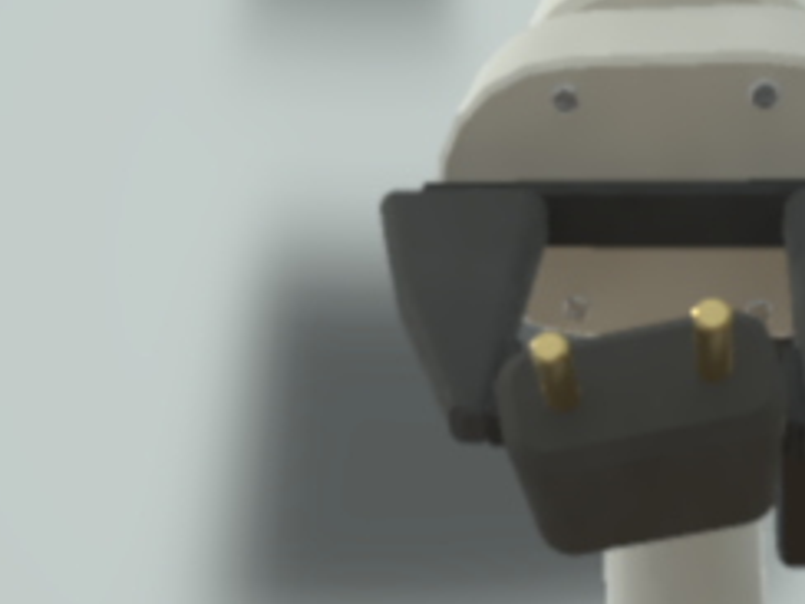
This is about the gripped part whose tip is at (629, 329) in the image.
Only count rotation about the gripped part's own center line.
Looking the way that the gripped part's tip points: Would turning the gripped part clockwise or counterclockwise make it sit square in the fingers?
counterclockwise
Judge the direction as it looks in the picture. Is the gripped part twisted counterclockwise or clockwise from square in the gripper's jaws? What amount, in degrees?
counterclockwise, 14°
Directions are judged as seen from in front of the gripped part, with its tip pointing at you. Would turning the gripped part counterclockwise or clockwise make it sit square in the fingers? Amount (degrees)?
clockwise, 14°
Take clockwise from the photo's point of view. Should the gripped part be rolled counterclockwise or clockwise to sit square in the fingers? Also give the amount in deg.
clockwise, 14°
